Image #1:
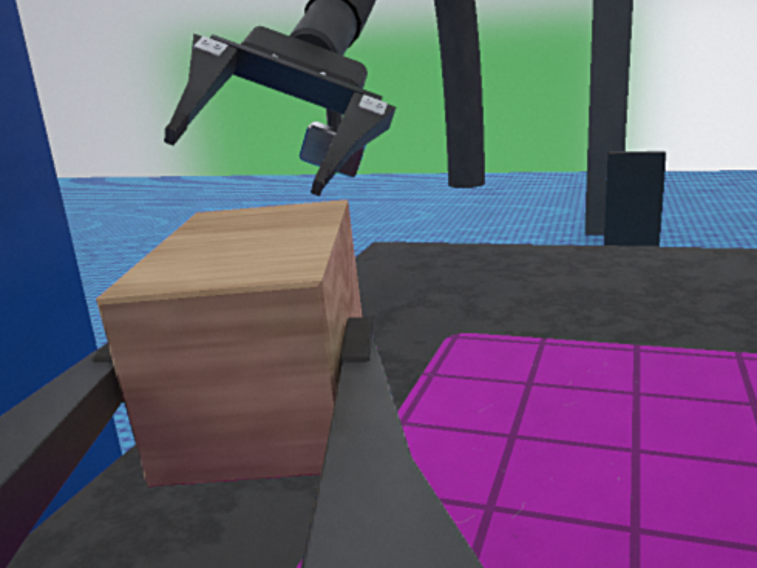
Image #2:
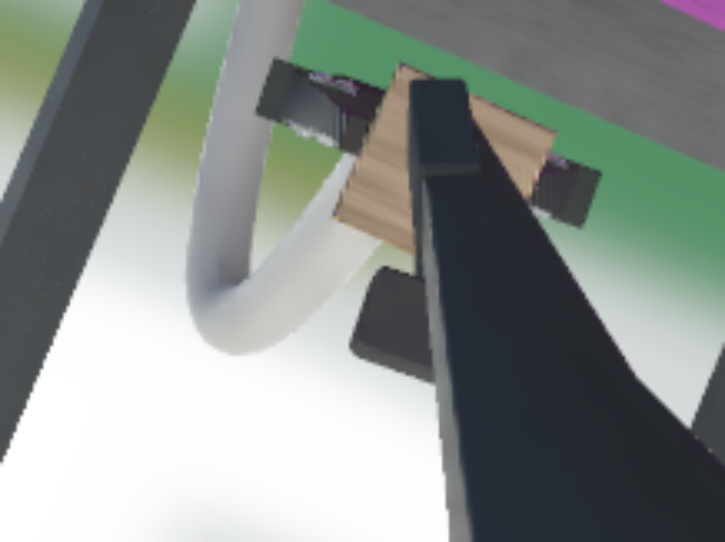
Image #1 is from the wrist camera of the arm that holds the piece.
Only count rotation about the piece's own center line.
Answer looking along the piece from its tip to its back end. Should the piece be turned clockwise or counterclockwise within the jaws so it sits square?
counterclockwise
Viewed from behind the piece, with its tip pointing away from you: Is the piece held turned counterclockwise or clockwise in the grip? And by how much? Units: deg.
counterclockwise, 5.0°
